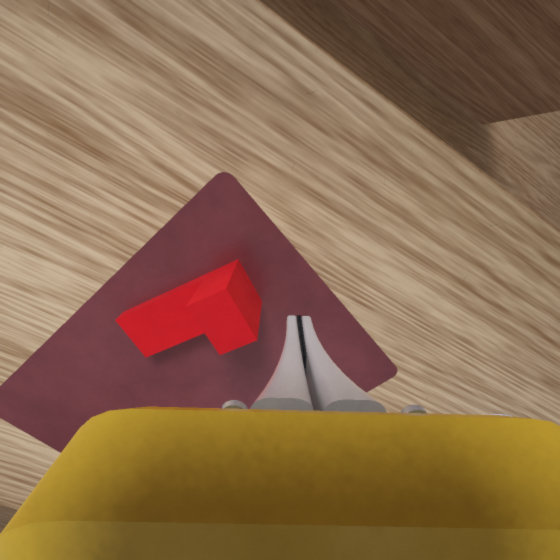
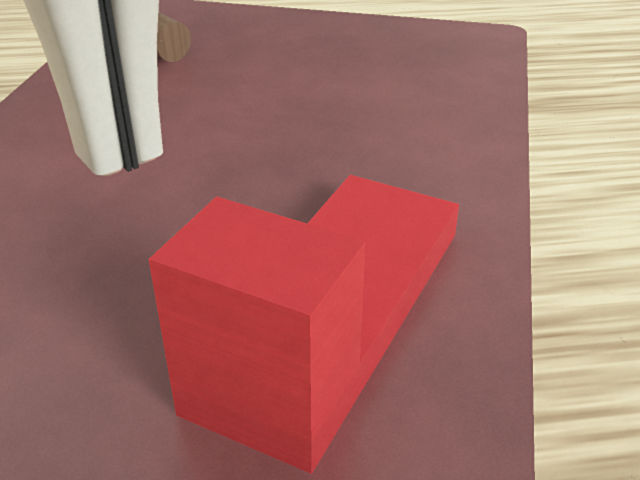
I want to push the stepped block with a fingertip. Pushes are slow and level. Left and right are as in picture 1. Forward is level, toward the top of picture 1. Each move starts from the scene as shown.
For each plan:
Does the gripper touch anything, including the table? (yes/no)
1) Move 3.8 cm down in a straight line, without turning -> no
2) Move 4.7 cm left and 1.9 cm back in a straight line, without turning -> no
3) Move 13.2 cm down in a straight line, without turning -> yes
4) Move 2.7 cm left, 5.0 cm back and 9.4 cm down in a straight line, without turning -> yes
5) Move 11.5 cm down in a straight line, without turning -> no
